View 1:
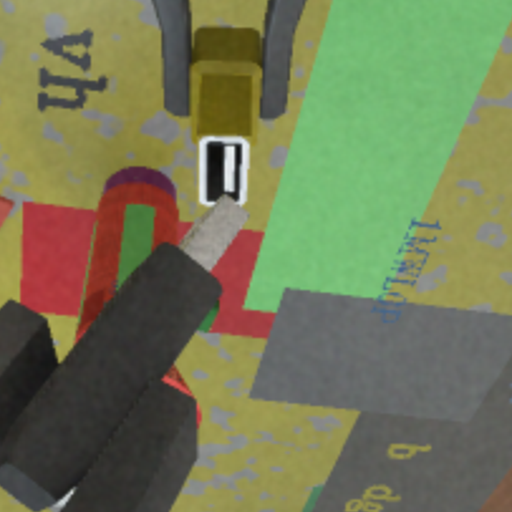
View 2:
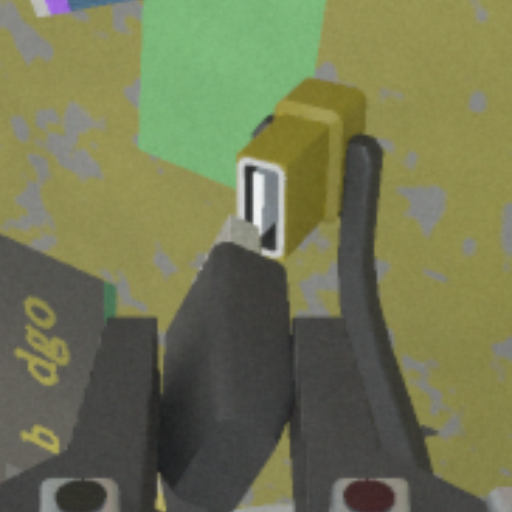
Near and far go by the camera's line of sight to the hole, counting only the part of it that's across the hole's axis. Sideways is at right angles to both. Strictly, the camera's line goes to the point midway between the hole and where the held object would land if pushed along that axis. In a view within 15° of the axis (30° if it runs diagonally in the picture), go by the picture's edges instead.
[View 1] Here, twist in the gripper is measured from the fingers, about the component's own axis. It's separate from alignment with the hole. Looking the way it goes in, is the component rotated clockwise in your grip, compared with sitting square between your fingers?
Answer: Yes
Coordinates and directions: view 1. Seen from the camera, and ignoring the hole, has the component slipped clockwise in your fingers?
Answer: Yes
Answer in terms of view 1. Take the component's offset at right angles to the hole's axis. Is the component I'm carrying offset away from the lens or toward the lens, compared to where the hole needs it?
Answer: It's offset toward the lens.
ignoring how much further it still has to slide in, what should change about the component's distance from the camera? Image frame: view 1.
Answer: make it farther
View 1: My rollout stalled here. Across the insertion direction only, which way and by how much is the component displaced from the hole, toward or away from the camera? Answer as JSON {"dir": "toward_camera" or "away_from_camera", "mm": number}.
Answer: {"dir": "toward_camera", "mm": 2}
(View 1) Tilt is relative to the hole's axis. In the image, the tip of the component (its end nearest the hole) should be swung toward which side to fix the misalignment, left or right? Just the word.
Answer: left
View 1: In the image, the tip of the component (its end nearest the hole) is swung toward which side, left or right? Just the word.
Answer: right
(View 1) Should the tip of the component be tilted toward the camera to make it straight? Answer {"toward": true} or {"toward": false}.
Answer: {"toward": false}
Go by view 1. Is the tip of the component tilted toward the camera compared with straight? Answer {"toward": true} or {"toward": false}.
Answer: {"toward": true}
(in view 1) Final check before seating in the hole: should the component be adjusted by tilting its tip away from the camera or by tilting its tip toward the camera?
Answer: It should be adjusted by tilting its tip 3° away from the camera.
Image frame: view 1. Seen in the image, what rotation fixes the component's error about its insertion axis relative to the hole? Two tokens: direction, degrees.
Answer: anticlockwise 26
